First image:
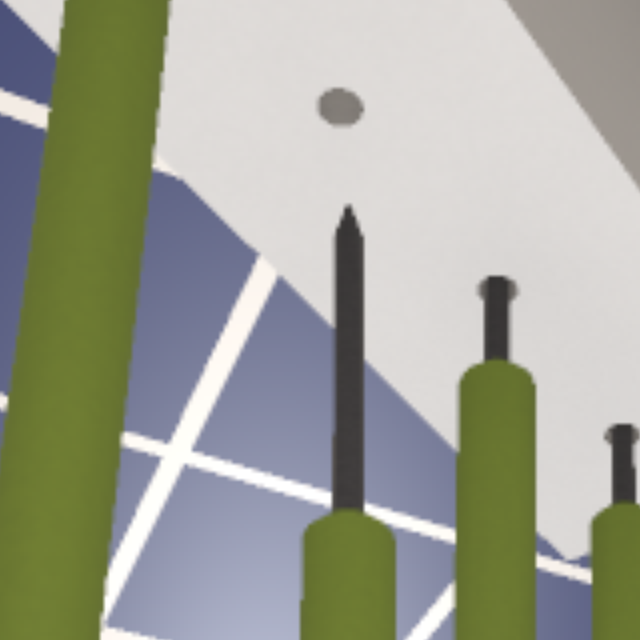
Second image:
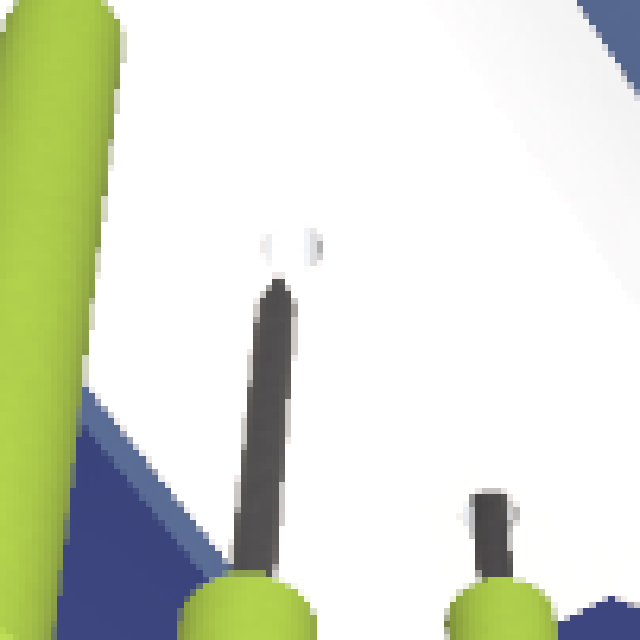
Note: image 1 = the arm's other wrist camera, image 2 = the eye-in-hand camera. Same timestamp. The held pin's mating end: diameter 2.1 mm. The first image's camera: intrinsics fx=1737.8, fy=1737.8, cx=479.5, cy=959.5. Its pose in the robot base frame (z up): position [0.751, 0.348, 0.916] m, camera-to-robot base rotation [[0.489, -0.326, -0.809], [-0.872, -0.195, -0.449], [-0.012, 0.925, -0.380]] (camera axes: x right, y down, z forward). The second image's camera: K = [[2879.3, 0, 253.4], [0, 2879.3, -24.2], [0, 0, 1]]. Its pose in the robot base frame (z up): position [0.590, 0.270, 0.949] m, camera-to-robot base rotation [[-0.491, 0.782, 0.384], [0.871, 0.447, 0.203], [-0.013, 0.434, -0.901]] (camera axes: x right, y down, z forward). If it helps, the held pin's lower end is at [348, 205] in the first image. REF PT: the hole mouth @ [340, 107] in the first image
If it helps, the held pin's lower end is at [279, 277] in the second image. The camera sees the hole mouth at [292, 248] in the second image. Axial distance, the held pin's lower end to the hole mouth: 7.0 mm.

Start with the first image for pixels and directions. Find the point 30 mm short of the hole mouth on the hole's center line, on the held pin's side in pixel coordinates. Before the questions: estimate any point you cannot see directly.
[321, 437]
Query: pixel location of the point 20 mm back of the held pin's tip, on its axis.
[348, 424]
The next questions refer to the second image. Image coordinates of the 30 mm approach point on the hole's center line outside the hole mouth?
[291, 579]
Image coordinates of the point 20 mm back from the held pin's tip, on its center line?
[259, 499]
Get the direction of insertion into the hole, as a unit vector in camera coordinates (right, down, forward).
[0.01, -0.43, 0.90]
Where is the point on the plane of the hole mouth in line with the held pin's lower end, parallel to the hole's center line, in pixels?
[279, 211]
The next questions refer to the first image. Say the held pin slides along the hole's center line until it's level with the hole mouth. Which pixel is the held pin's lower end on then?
[352, 134]
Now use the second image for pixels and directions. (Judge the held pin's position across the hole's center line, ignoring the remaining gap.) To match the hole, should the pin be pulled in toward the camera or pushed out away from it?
Pushed out
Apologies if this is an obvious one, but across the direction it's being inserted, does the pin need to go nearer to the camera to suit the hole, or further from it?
further
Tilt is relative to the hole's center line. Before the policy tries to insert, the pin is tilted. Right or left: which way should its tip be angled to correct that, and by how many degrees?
Left, 2 degrees
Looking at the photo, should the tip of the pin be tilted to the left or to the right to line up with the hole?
To the left.
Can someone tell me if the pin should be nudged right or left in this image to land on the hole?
It should be nudged right.
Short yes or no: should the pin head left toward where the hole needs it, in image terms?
No
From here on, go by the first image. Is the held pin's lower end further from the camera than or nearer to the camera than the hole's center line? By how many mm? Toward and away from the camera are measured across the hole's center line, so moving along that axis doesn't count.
2.3 mm further
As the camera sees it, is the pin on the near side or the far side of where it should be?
the far side
